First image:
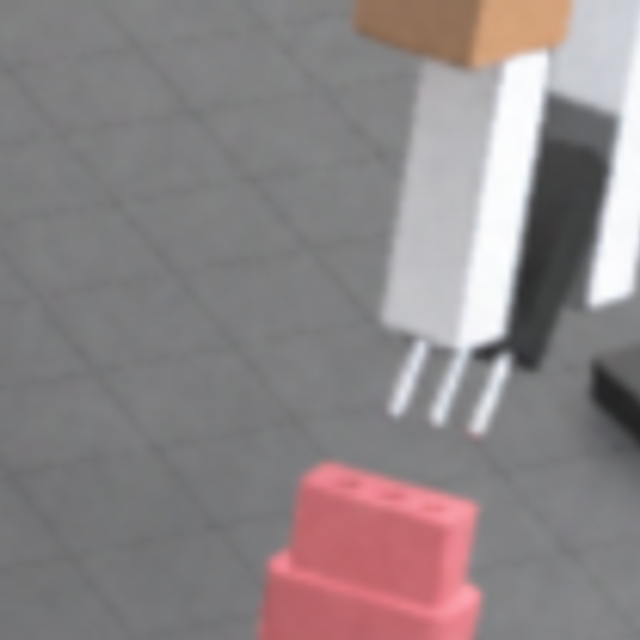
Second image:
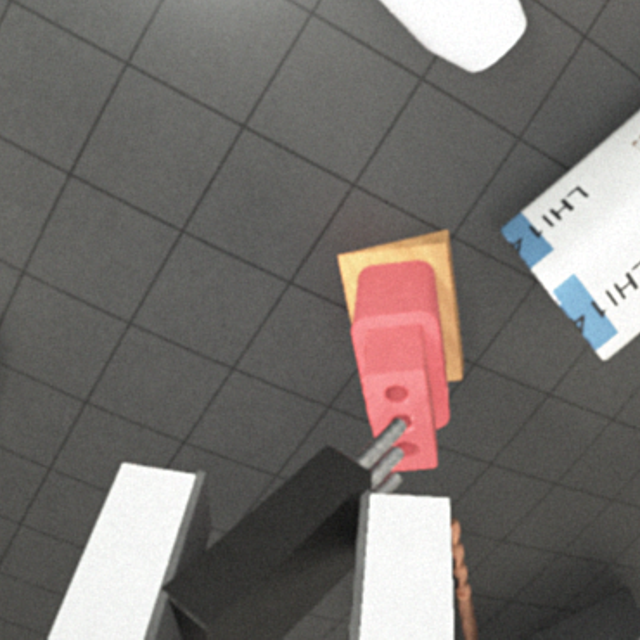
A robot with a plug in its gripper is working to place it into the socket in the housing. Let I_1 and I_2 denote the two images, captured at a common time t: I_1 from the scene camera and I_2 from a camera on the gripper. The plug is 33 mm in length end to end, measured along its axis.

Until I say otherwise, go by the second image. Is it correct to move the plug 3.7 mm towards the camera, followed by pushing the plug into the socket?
Not yet. That move goes the wrong way. Tilt the plug's rear end 34 degrees right and 4 degrees towards the camera, pivoting on its tip. Roll it 12 degrees counterclockwise, as seen from its rear end. Move the plug 3.7 mm away from the camera. Then slide it straight in.
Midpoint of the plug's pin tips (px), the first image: (433, 425)
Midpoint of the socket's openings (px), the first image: (388, 494)
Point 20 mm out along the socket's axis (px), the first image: (417, 318)
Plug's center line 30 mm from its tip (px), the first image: (530, 171)
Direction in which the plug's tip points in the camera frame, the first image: [-0.35, 0.93, -0.07]
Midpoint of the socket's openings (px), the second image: (401, 424)
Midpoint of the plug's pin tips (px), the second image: (397, 452)
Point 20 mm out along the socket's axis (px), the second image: (398, 543)
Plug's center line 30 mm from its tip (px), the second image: (216, 625)
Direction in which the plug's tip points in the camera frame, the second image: [0.63, -0.35, 0.70]
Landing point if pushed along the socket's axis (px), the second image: (398, 403)
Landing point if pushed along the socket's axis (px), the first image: (419, 503)
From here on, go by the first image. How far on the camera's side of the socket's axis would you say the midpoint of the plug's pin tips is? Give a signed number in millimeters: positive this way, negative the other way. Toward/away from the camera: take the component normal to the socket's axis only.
+1.3
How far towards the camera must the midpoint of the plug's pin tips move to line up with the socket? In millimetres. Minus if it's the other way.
-1.3
